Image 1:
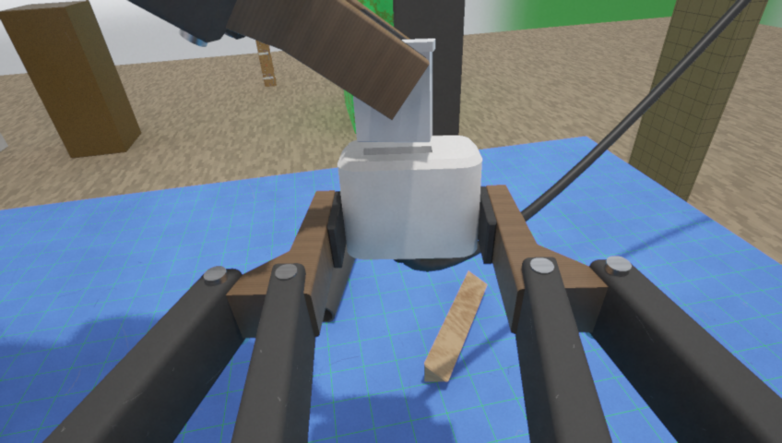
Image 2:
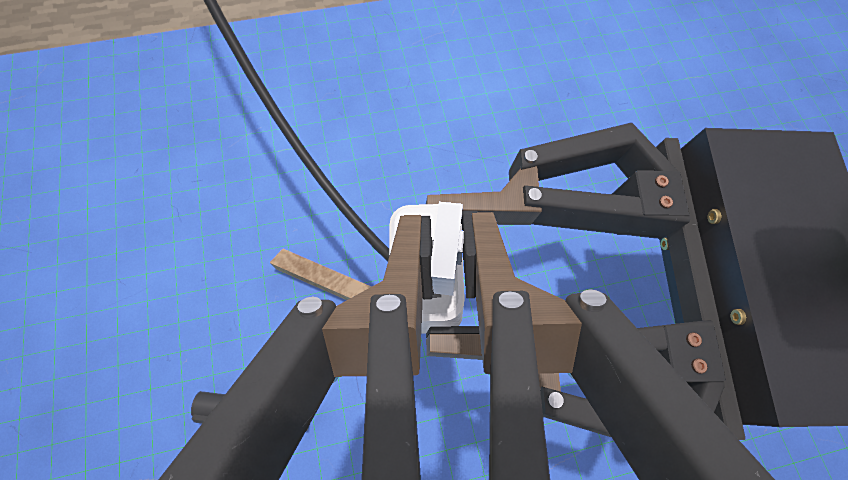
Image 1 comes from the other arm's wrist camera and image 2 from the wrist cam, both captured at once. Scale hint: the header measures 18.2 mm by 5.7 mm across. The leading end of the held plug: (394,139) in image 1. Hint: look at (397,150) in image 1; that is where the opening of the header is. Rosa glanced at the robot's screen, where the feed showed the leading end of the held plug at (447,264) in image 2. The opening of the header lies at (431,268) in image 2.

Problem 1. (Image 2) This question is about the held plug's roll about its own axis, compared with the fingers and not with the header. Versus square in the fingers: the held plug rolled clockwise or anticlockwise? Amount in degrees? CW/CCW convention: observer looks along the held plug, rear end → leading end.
Clockwise, 8 degrees
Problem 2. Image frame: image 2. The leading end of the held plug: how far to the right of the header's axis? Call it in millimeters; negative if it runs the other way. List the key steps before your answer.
Leading end at (447,264), header at (431,268)
Gap along the axis ≈ 4.5 mm
Pushed straight in, it lands at (447,268)
Its miss has a component of 15.9 px to the right
Scale that way ≈ 3.33 px/mm
Offset = 15.9 / 3.33 = 4.8 mm
So: 4.8
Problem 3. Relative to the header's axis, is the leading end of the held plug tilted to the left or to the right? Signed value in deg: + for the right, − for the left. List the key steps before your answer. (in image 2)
Leading end at (447,264)
20 mm back along its center line: (446,242)
If it were straight, that would be at (446,242)
The difference has a component of 0.0 px to the left
At about 4.02 px/mm, that's 0.0 / 4.02 = 0.0 mm
Its rear end leans asin(0.0 / 20) = 0° that way
So: 0
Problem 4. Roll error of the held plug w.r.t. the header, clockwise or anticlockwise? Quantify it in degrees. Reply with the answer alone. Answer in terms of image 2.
Clockwise, 8 degrees
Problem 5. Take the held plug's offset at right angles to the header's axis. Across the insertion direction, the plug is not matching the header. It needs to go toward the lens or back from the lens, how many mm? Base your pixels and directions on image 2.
Back from the lens, 0.7 mm.
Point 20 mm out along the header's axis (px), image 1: (394,70)
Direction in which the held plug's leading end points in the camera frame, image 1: [0.05, 0.88, 0.47]
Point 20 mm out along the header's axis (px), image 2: (428,247)
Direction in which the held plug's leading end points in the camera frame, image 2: [0.06, 0.33, 0.94]
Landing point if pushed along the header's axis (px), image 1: (395,156)
